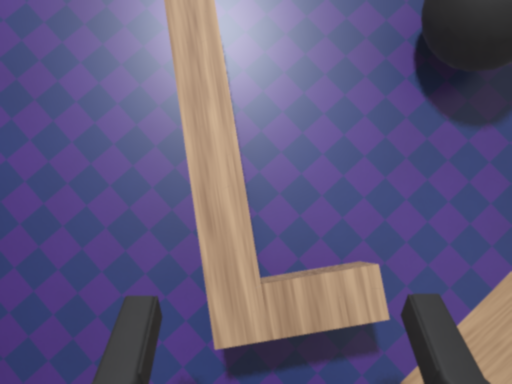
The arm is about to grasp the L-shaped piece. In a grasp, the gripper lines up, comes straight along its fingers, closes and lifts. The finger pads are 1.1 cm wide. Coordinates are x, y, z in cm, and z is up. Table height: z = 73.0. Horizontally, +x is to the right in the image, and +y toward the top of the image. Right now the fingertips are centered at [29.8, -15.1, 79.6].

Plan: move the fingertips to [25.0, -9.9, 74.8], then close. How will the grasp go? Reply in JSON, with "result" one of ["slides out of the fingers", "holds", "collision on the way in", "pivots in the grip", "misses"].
{"result": "holds"}

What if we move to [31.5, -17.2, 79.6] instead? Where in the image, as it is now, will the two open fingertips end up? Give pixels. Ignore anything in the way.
[212, 371] and [460, 369]
